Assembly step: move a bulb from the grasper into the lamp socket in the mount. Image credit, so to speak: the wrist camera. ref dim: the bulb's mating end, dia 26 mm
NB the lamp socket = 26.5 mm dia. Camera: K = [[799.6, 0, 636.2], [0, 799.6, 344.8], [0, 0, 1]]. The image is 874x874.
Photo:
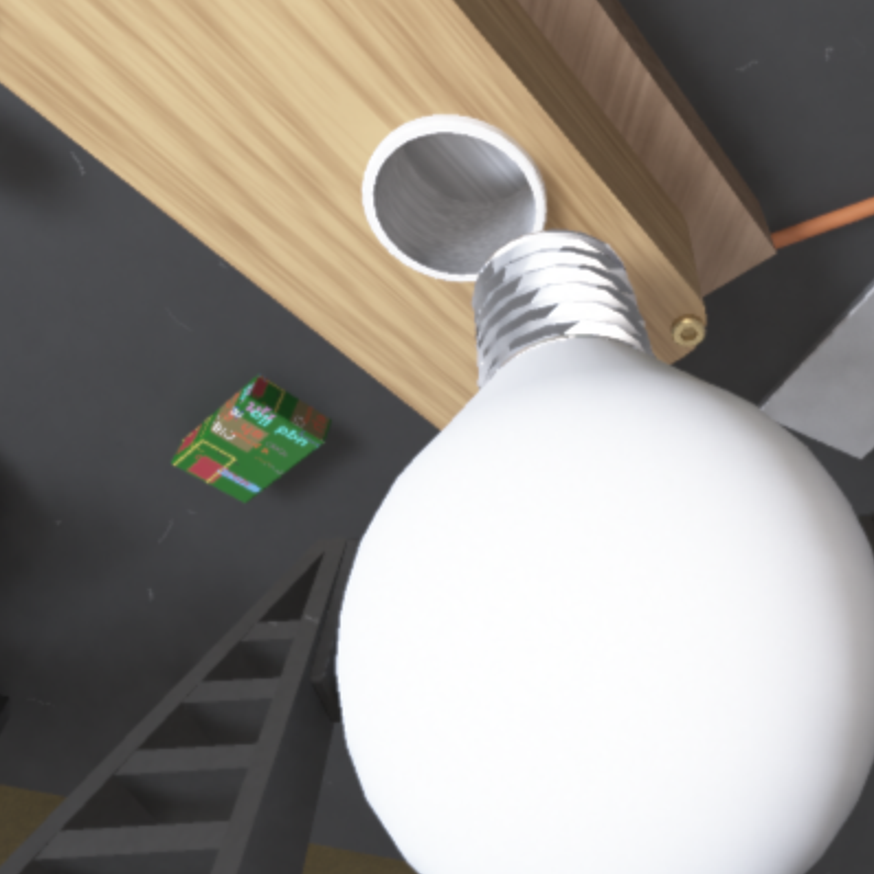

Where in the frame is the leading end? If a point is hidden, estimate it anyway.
(551, 291)

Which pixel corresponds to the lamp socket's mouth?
(455, 208)

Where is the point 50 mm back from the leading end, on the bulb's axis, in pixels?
(602, 554)

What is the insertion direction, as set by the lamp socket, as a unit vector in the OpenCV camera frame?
[-0.05, -0.62, 0.78]

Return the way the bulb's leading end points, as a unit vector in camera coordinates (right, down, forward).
[-0.20, -0.67, 0.72]

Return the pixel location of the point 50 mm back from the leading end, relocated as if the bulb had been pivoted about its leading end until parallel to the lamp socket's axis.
(539, 542)

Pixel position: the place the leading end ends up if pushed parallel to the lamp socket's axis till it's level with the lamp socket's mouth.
(553, 254)

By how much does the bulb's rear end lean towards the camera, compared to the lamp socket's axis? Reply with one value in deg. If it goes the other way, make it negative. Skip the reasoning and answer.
-2

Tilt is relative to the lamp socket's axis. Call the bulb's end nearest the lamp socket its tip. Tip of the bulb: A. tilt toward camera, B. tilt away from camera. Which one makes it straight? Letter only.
B

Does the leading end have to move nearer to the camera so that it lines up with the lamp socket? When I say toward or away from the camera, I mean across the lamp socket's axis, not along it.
yes

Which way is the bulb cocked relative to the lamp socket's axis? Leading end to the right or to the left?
left

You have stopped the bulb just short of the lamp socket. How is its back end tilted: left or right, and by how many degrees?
Right, 9°

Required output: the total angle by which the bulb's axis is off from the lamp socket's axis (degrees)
9°
